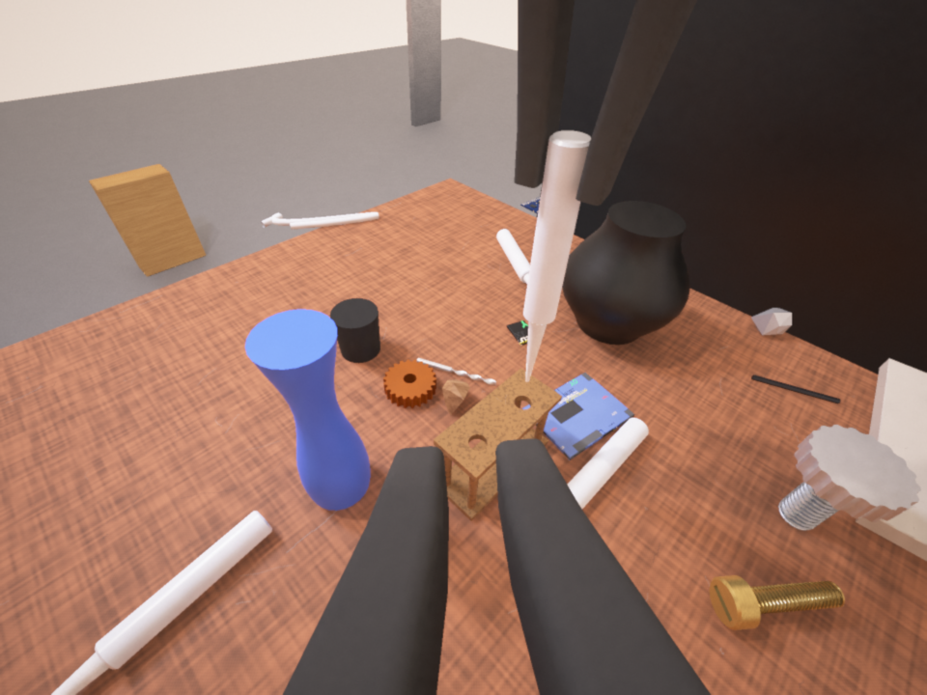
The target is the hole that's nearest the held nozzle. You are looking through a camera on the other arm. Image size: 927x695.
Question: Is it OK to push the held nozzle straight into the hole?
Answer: Yes. It's lined up and straight, so push it straight in.
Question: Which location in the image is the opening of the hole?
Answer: (522, 402)
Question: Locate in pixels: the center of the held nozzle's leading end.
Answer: (527, 380)
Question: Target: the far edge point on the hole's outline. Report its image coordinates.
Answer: (524, 395)
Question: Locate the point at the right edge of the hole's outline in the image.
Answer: (531, 404)
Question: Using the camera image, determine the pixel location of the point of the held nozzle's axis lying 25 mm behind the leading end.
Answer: (533, 347)
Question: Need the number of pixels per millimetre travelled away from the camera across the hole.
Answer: 1.3
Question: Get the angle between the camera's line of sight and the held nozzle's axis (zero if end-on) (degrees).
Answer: 42.6
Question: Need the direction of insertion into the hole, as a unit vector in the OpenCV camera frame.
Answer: [-0.04, 0.71, 0.70]
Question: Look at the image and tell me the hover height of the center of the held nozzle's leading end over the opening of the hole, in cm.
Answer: 1.87
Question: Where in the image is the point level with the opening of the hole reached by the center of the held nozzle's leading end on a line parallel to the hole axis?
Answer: (522, 402)
